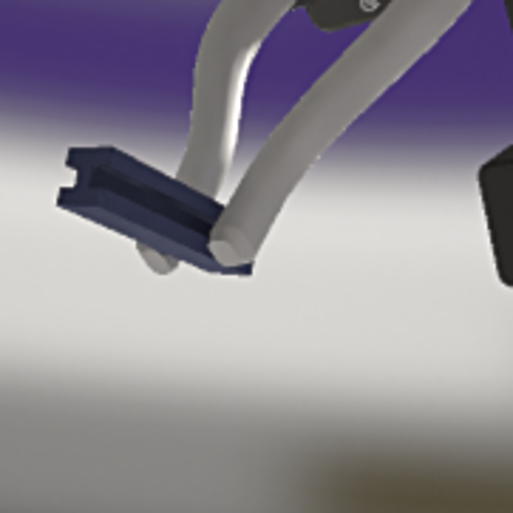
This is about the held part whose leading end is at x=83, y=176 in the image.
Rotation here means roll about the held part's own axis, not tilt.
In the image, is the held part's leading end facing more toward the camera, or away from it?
toward
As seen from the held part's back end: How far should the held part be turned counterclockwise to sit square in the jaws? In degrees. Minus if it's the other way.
-9
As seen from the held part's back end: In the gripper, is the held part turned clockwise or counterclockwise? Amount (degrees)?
counterclockwise, 9 deg
